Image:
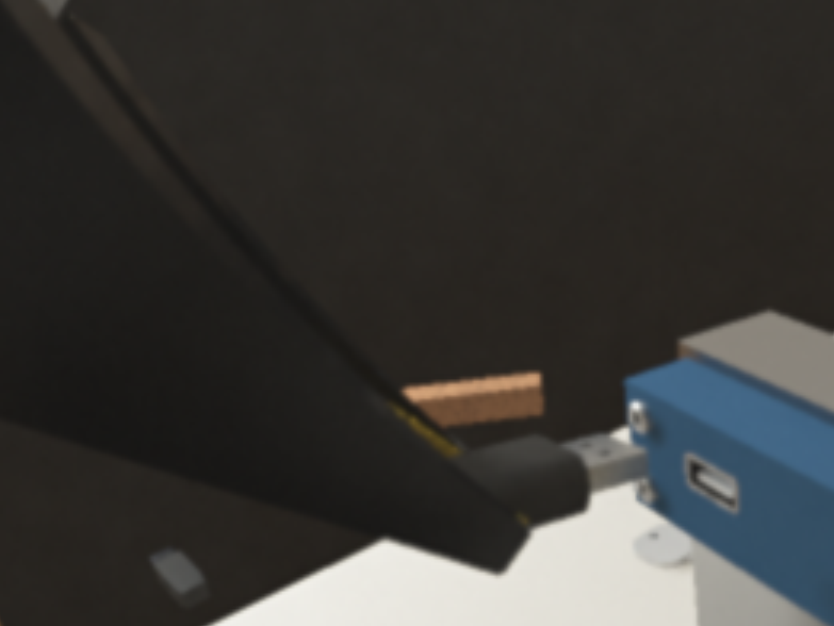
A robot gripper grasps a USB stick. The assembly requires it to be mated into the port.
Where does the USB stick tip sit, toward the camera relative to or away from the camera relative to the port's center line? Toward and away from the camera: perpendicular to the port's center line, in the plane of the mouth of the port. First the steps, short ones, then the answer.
Tip at [626, 454], port at [711, 482]
Gap along the axis ≈ 16.7 mm
Pushed straight in, it lands at [709, 421]
Its miss has a component of 22.2 px toward the camera
Scale that way ≈ 3.17 px/mm
Offset = 22.2 / 3.17 = 7.0 mm
Answer: toward
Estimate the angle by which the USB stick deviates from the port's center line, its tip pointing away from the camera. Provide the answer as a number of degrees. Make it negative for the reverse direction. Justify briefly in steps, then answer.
If it were straight, the USB stick would be seen about 62° from end-on
It's seen about 58° from end-on
Its tail end leans 62 - 58 = 4° toward the camera, so its tip points away from the camera
Answer: 4
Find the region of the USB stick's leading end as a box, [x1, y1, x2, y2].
[604, 432, 649, 478]
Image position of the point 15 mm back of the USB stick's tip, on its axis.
[544, 477]
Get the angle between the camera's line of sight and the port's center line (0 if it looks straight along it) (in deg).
58 degrees
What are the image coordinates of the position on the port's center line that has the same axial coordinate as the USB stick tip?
[631, 518]
